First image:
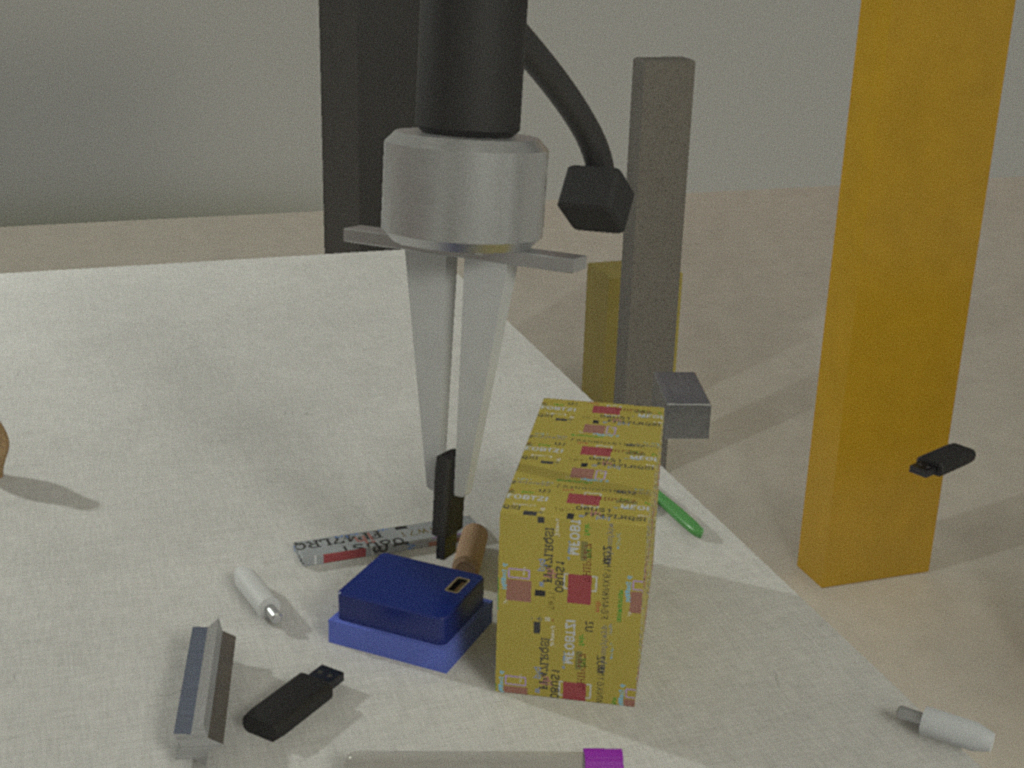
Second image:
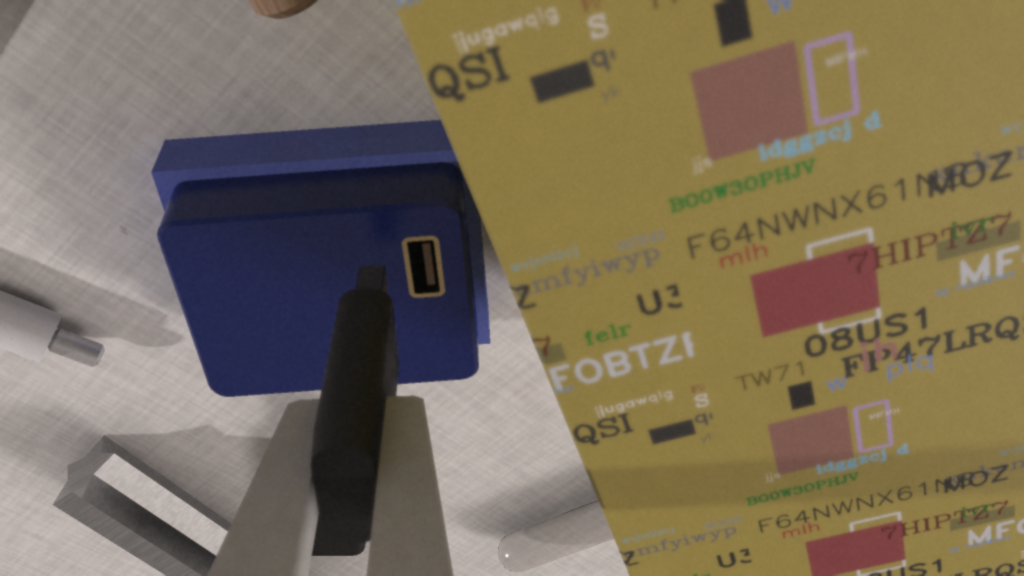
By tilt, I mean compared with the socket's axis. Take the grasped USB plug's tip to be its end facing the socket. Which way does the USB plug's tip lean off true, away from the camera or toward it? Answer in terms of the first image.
Toward
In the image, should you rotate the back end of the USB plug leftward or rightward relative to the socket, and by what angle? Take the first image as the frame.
Leftward, 2°
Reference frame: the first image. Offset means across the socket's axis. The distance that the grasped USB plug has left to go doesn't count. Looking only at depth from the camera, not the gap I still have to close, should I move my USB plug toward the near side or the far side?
Toward the near side.
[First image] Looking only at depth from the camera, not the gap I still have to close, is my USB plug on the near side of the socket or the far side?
It's on the far side.
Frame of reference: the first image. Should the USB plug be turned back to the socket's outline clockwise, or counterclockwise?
counterclockwise
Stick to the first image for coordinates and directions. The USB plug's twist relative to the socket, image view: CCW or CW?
CW
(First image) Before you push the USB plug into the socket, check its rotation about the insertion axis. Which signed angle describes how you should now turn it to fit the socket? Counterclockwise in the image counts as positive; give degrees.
+2°
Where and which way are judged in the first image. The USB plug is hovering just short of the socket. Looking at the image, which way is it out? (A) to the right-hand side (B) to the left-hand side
B
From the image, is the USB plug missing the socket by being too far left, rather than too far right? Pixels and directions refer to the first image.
Yes
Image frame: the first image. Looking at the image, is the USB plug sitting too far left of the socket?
Yes
